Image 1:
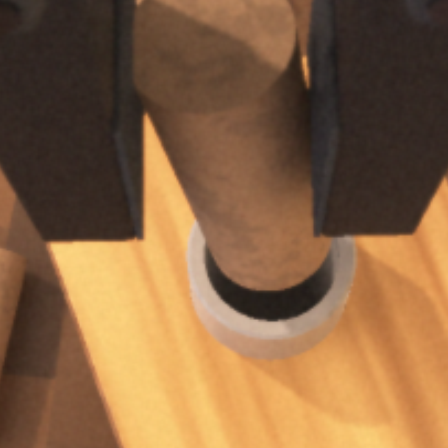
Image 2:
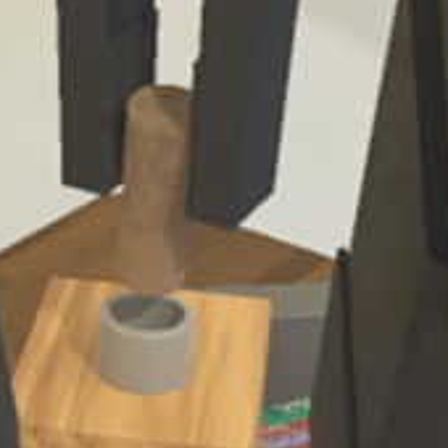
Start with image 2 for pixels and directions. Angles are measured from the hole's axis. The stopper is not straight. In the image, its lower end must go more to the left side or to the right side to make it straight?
right

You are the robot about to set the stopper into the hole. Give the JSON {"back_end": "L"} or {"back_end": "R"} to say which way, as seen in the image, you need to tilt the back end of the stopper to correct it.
{"back_end": "L"}

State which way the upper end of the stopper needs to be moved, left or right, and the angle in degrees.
Left, 3 degrees

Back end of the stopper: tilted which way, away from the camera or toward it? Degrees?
Toward the camera, 15°
